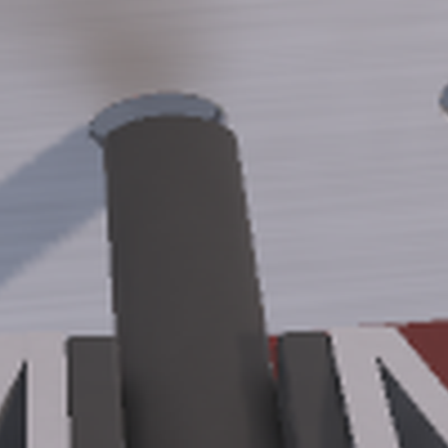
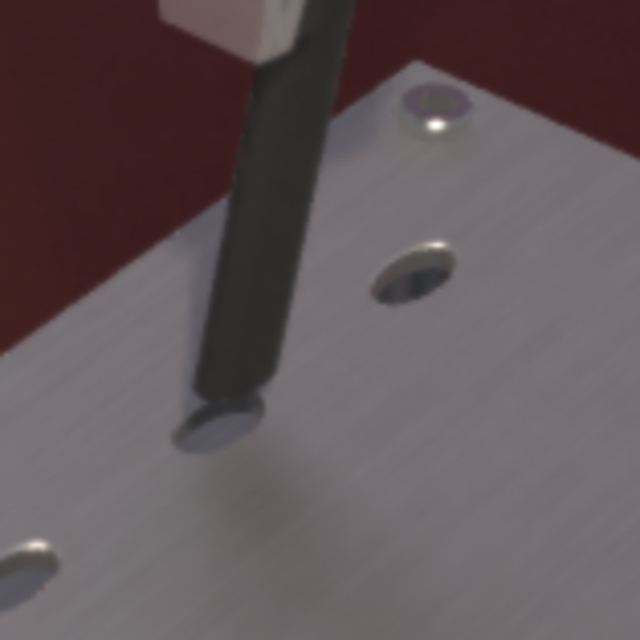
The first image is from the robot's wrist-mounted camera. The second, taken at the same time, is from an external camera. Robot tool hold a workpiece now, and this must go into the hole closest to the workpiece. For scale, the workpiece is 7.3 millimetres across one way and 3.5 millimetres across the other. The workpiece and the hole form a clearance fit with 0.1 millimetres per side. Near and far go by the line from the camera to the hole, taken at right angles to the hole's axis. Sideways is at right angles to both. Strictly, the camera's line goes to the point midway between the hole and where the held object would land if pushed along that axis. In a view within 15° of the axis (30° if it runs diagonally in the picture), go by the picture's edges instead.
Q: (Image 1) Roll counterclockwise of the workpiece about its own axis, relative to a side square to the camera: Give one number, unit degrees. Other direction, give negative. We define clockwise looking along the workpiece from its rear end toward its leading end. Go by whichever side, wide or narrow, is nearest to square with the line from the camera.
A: -6
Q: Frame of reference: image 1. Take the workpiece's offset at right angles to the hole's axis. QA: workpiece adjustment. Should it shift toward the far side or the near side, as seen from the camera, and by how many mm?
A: Far side, 0.8 mm
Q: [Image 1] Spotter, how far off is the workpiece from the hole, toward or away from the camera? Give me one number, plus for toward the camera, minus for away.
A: +0.8 mm
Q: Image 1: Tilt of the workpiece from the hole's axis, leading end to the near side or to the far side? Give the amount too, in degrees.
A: 4° to the far side
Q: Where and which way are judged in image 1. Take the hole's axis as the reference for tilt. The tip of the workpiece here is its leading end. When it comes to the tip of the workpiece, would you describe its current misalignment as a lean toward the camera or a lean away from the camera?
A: Away
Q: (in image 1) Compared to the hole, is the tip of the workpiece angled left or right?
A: Right.
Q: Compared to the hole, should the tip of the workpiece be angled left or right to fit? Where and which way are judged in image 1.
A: Left.
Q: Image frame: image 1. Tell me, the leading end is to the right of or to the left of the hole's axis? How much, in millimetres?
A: 0.3 mm right
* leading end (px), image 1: (169,141)
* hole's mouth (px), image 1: (157,126)
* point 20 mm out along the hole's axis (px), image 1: (233,302)
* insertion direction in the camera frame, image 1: [-0.14, -0.43, 0.89]
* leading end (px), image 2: (235,379)
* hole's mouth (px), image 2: (220,420)
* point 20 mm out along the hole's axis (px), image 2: (244,150)
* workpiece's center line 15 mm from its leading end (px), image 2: (278,163)
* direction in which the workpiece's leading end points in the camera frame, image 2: [-0.08, 0.80, 0.60]
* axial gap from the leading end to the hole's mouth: 3.6 mm
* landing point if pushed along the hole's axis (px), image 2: (230,425)
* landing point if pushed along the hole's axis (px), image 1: (157,113)
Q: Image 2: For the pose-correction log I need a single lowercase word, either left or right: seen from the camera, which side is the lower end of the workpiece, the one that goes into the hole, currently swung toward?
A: left
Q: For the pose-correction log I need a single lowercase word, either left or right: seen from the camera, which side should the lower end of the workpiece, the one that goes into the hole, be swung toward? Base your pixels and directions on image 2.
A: right
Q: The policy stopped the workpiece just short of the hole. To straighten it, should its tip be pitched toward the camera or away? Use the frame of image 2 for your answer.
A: Its tip should be pitched away from the camera.
